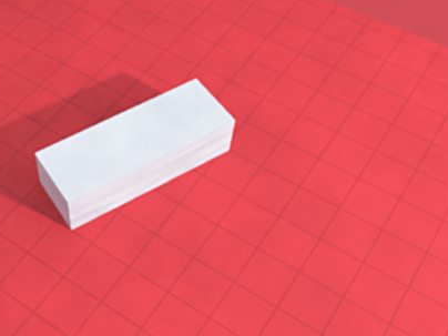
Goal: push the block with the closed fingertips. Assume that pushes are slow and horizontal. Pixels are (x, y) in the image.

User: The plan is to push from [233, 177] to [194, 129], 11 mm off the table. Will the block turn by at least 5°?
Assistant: Yes.
